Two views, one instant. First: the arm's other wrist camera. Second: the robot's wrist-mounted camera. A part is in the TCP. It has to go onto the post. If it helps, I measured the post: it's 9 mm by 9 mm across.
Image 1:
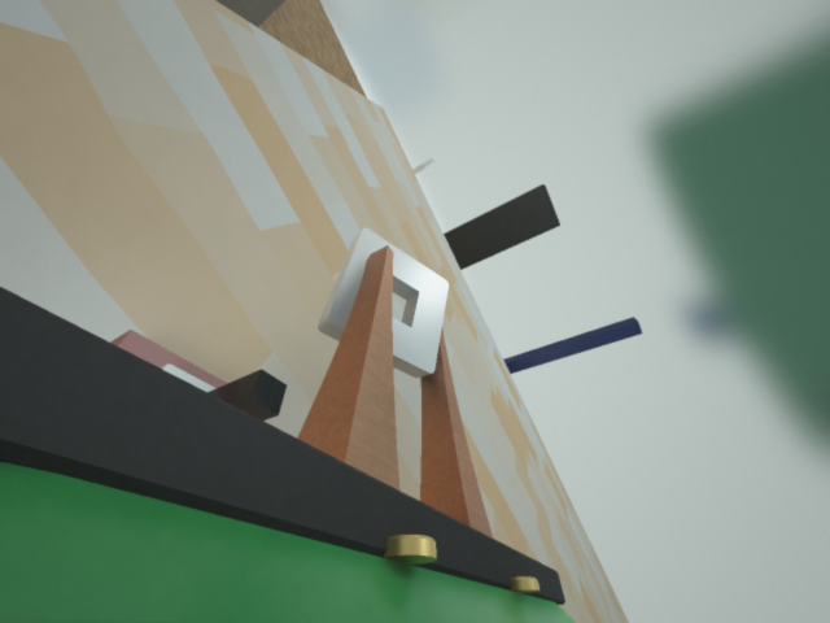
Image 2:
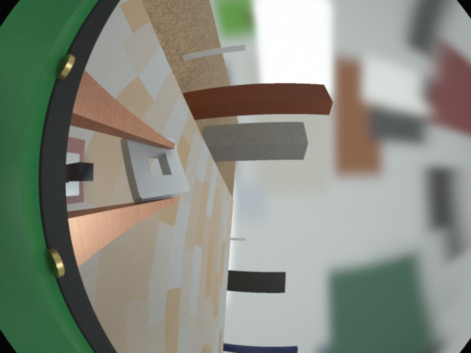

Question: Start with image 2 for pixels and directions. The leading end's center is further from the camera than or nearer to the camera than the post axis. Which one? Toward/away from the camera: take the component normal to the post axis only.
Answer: Further
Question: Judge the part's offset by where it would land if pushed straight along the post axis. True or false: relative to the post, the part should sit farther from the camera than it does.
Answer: False
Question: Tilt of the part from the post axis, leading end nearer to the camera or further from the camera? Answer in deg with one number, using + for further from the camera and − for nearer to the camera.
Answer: 15
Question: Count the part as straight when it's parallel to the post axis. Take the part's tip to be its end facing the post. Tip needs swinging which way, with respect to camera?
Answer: Toward the camera.
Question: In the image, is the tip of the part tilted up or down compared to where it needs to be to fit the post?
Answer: down
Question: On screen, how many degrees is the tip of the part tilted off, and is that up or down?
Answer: 23°, down
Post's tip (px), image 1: (270, 392)
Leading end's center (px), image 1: (385, 307)
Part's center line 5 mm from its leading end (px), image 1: (396, 299)
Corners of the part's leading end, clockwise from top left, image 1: (352, 238), (435, 290), (418, 380), (315, 330)
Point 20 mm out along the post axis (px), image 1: (330, 368)
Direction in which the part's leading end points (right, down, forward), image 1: [-0.57, 0.35, 0.74]
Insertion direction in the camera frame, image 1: [-0.86, 0.36, 0.36]
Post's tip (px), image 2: (86, 171)
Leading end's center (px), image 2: (152, 169)
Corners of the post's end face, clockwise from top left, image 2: (79, 162), (93, 163), (93, 181), (79, 181)
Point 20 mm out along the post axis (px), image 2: (109, 170)
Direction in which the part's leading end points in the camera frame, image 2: [-0.83, 0.39, 0.40]
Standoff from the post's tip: 35 mm
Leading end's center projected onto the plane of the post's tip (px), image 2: (104, 171)
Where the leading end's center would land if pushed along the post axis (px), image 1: (280, 353)
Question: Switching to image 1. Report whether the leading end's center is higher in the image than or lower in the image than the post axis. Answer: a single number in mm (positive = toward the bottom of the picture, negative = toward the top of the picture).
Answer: -8
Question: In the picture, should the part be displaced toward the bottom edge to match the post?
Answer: Yes
